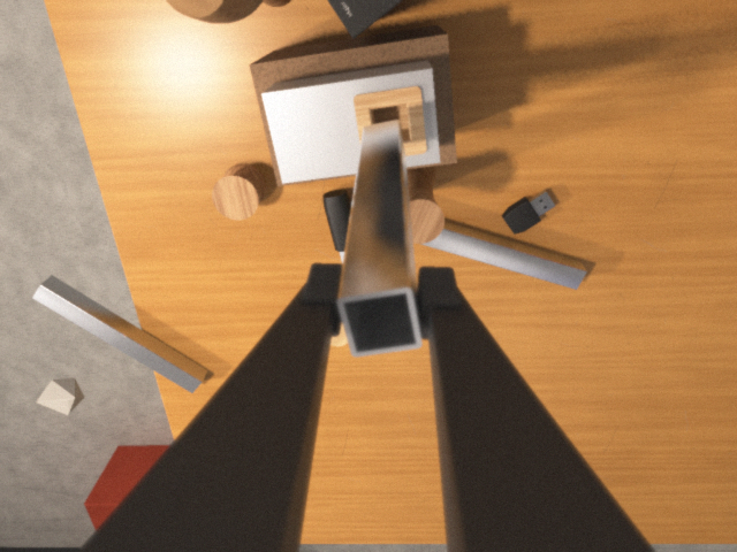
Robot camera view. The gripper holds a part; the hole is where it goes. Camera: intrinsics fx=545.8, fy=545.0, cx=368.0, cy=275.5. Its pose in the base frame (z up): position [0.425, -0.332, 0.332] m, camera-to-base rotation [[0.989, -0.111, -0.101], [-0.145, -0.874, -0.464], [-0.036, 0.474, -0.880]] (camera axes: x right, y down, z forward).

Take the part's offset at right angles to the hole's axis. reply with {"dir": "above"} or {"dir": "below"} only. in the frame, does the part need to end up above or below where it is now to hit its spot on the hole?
{"dir": "above"}
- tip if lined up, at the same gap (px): (390, 136)
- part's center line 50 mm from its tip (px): (383, 184)
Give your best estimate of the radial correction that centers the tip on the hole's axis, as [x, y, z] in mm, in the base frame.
[2.8, 1.4, 0.0]
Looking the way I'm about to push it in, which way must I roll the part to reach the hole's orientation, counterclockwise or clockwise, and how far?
Clockwise, 3°.
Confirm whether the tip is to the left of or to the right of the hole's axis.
left
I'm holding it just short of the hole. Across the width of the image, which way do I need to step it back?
To the right.
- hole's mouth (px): (390, 125)
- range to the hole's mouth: 24.8 cm
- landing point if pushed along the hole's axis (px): (384, 129)
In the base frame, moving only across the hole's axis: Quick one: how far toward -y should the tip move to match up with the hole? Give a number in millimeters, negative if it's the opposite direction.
-1.4
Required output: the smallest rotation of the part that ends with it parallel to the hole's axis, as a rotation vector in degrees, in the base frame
[-2, 0, 0]
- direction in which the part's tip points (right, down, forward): [0.03, -0.50, 0.87]
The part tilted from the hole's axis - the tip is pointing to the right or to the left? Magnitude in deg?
0 degrees
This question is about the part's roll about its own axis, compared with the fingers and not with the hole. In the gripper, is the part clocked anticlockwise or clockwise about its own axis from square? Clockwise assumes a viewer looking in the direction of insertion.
anticlockwise
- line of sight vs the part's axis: 16 degrees
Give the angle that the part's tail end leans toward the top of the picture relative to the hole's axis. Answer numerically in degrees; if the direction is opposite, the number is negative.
-2
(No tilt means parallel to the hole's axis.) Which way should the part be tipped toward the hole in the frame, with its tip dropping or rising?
dropping
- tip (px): (384, 141)
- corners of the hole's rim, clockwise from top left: (370, 109), (406, 104), (410, 140), (375, 145)
